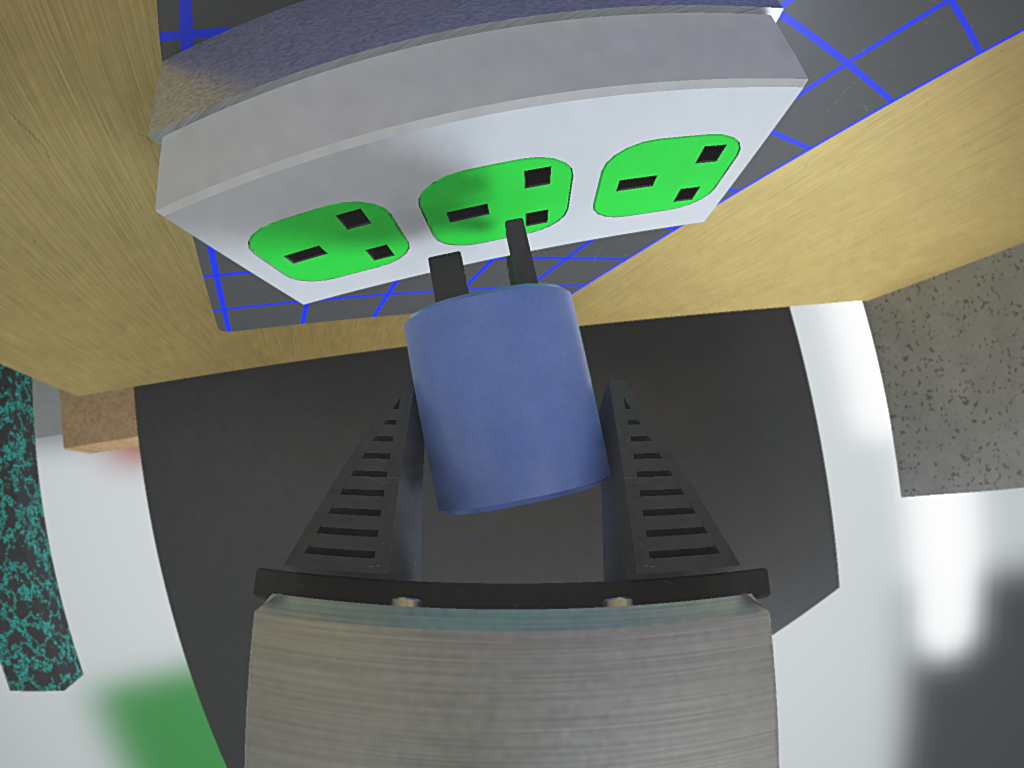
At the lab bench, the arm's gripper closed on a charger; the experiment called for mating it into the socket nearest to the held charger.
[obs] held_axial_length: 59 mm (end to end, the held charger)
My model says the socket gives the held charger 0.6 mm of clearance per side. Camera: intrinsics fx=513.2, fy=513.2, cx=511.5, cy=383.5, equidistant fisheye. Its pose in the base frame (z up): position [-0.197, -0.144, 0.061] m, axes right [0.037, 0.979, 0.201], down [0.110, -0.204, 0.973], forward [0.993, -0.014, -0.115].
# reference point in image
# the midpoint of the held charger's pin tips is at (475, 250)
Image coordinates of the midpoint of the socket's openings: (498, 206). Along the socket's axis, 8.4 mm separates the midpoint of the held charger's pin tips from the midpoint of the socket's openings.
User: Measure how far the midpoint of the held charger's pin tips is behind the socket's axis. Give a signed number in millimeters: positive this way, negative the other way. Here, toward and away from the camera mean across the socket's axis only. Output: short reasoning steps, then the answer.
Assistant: Tip at (475, 250), socket at (498, 206)
Gap along the axis ≈ 8.4 mm
Pushed straight in, it lands at (469, 219)
Its miss has a component of 6.4 px away from the viewer
Scale that way ≈ 1.75 px/mm
Offset = 6.4 / 1.75 = 3.7 mm
Answer: +3.7
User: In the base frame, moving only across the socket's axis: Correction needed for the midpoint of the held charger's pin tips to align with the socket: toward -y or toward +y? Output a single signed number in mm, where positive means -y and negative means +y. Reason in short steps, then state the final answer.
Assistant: Move to the right ≈ 7.8 mm, along [0.00, 1.00, 0.00]
Move away from the viewer ≈ -3.6 mm, along [1.00, 0.00, 0.00]
y: 7.8 × 1.0 + -3.6 × 0.0 = 7.8 mm
Answer: -7.8
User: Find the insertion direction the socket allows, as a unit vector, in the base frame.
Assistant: [0.00, 0.00, -1.00]
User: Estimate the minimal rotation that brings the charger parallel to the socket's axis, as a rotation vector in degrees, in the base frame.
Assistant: [0, 0, 0]
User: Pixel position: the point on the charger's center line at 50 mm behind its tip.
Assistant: (516, 454)
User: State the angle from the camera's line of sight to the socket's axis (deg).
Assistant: 64°
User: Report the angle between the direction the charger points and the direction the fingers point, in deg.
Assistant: 27°
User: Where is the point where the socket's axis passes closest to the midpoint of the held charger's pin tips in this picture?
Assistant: (505, 237)
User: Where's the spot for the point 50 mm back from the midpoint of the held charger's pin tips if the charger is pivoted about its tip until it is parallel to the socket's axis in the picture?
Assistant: (516, 454)
